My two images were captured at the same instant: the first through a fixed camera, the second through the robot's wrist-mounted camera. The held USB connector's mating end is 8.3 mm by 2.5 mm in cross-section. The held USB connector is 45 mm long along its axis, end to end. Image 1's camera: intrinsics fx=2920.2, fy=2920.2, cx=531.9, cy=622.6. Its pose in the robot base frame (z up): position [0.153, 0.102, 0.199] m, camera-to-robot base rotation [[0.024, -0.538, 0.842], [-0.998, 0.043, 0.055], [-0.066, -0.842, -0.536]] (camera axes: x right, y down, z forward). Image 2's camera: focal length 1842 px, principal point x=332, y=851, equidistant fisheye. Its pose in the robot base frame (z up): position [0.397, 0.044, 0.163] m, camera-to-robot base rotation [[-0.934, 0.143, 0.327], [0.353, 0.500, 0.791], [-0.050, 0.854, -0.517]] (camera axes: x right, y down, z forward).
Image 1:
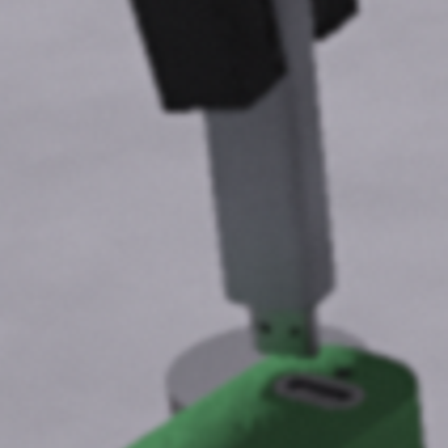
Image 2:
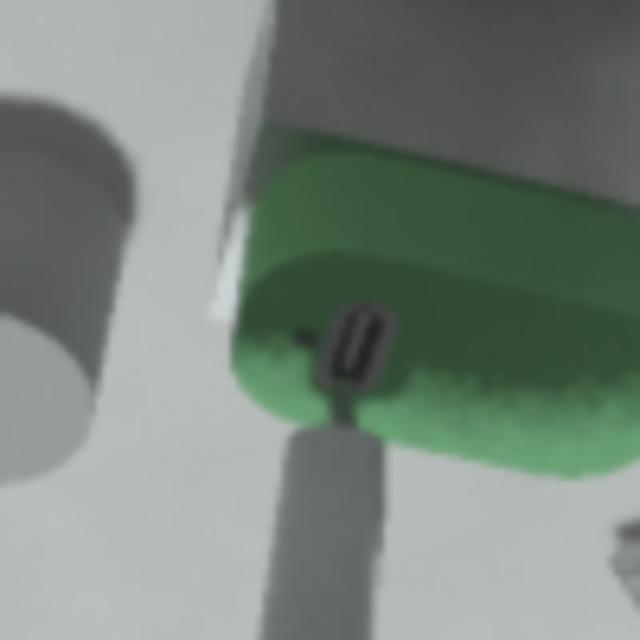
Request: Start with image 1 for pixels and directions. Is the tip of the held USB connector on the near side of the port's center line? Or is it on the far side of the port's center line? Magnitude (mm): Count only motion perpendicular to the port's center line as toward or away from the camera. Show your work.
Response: Image 1: leading end at x=287, y=352, port at x=319, y=390
Image 2: leading end at x=344, y=411, port at x=355, y=348
Let g be the gap along the axis, d the offset away from image 1's camera, and s the offset to the right in image 1
s ≈ -3.0 mm
In image 1 it looks 4.5 mm out along the axis: 0.89 g + 0.46 d = 4.5
In image 2 it looks -0.6 mm across the axis (right is positive): -0.86 d - 0.52 s = -0.6
Solving: g = 3.8 mm, d = 2.5 mm
Answer: 2.5 mm to the far side

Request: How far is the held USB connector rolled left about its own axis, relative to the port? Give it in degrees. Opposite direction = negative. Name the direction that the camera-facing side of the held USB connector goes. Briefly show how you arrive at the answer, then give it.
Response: Across its leading end, its midline runs from x=253, y=348 to x=320, y=357
Matched to the port, that would run from x=258, y=345 to x=315, y=360
So it's rolled about 14° right
Answer: -14

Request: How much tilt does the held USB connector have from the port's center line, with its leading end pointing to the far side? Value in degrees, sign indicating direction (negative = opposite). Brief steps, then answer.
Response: Leading end at x=287, y=352
20 mm back along its center line: x=269, y=182
If it were straight, that would be at x=266, y=185
The difference has a component of 2.5 px to the far side
At about 3.77 px/mm, that's 2.5 / 3.77 = 0.7 mm
Its tail end leans asin(0.7 / 20) = 2° that way, so its leading end points to the near side
Answer: -2

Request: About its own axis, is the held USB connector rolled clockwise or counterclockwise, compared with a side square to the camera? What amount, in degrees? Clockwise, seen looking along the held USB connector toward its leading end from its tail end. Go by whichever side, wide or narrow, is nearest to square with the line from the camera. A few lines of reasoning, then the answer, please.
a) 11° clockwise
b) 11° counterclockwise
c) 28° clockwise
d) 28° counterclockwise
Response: Across its leading end, its midline runs from x=253, y=348 to x=320, y=357
Square to the camera, that would run from x=250, y=356 to x=324, y=349
So it's rolled about 28° clockwise
Answer: c

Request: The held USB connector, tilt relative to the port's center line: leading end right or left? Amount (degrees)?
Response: 1° left
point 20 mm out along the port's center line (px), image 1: x=299, y=224
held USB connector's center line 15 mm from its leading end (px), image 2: x=328, y=546
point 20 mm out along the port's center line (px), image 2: x=344, y=526
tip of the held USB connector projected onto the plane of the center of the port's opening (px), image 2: x=346, y=380
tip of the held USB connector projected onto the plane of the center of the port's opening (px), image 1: x=291, y=383

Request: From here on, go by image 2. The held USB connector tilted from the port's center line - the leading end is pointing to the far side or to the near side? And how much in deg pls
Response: 0°
